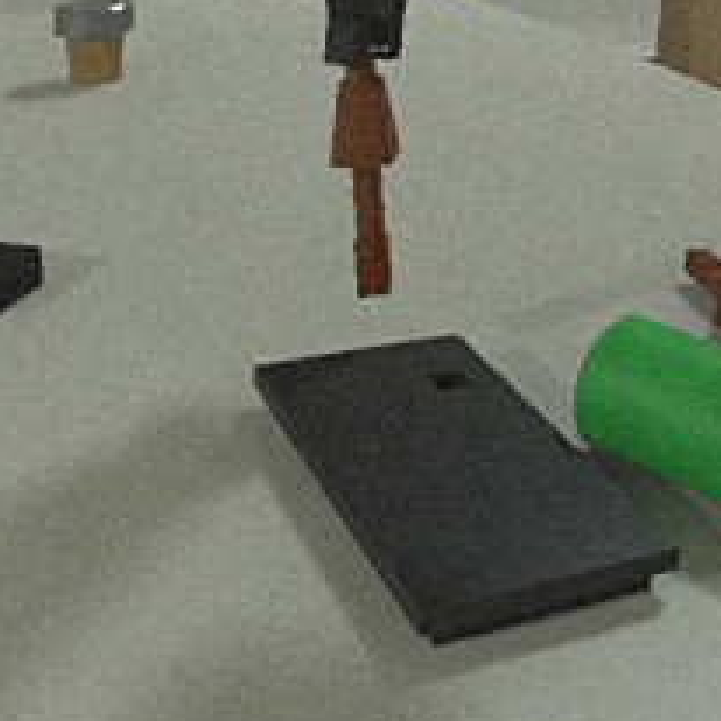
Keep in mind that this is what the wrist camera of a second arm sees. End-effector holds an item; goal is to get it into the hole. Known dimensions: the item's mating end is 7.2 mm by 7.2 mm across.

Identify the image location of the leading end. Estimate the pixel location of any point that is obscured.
[375, 291]
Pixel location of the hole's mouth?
[449, 379]
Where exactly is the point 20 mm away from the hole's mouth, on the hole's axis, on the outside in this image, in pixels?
[454, 294]
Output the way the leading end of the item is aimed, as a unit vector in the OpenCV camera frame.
[0.03, 0.85, 0.52]
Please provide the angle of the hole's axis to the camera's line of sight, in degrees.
63°
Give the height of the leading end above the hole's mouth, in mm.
10.5 mm
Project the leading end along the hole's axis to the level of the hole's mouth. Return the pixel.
[374, 333]
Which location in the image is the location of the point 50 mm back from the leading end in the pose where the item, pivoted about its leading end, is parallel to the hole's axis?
[381, 76]
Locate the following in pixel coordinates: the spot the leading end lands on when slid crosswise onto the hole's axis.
[452, 335]
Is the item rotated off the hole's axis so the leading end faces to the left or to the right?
right
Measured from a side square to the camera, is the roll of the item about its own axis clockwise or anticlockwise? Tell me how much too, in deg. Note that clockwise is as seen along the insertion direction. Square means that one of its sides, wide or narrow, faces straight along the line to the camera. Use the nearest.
Hard to tell from this view: somewhere between 33° clockwise and 19° anticlockwise. I'd look again from closer, or from another side.
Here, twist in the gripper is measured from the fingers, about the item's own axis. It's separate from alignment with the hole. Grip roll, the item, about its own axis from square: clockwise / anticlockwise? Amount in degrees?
Unclear from this view: probably between 12° clockwise and 39° anticlockwise. I'd look again from closer, or from another side.
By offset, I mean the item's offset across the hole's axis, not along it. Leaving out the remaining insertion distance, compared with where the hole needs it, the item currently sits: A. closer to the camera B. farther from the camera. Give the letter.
B
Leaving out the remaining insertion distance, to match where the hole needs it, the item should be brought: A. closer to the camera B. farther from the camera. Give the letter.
A
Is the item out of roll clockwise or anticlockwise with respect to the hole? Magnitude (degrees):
Unclear from this view: probably between 47° clockwise and 5° anticlockwise. I'd look again from closer, or from another side.
